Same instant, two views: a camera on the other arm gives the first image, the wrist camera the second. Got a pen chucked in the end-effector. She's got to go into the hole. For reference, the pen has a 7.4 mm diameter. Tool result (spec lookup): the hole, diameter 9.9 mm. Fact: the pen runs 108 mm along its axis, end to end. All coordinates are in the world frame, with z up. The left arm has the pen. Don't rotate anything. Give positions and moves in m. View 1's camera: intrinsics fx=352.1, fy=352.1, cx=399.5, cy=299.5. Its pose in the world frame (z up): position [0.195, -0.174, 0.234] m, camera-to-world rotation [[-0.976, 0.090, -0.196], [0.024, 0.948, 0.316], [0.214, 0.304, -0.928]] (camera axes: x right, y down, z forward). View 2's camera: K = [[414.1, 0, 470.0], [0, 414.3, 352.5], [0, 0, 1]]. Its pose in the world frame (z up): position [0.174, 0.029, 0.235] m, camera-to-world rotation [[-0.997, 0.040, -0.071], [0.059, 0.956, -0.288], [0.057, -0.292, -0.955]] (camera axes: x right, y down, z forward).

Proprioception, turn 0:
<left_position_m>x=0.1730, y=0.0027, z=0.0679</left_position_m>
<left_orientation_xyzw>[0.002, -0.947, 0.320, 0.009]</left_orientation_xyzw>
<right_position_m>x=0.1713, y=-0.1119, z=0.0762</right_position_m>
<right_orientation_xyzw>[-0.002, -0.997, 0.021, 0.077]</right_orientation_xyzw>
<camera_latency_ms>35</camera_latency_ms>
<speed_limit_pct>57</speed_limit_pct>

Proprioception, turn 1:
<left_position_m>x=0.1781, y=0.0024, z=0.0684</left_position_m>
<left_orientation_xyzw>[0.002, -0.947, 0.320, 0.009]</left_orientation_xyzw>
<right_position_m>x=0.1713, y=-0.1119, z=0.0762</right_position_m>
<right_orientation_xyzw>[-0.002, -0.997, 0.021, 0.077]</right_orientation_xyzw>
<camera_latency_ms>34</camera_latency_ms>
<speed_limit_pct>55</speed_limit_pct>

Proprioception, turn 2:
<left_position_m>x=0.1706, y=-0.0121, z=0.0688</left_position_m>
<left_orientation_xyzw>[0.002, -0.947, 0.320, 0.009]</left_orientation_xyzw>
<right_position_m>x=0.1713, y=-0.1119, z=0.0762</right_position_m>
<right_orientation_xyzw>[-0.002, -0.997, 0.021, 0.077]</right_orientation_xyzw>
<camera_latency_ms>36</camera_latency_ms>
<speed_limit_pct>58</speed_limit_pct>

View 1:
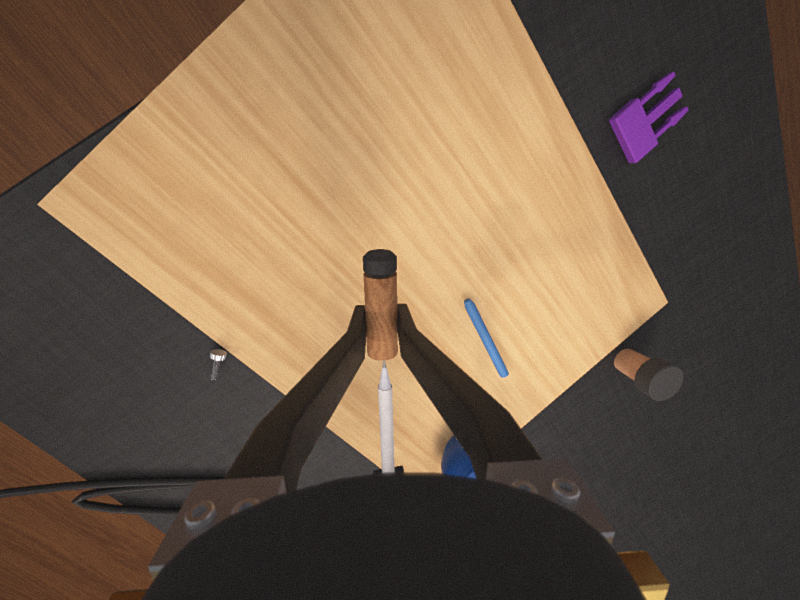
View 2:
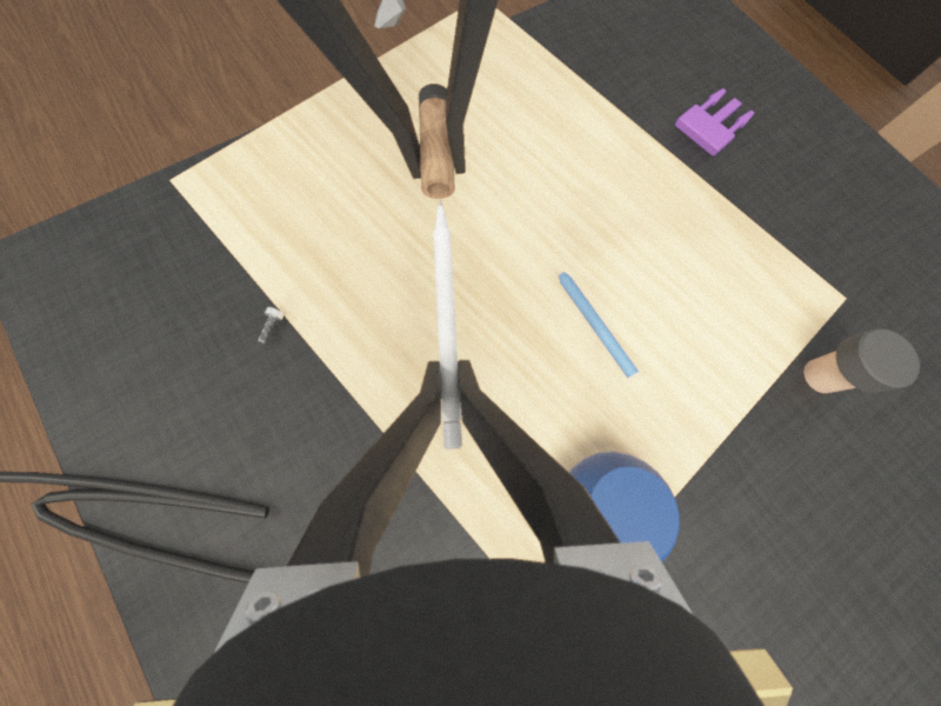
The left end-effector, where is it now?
x=0.1706, y=-0.0121, z=0.0688
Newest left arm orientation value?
[0.002, -0.947, 0.320, 0.009]
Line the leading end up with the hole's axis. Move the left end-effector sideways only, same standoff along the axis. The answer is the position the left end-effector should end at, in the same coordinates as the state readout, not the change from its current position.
x=0.1713, y=-0.0121, z=0.0690
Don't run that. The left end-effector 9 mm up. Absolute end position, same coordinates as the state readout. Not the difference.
x=0.1706, y=-0.0121, z=0.0778
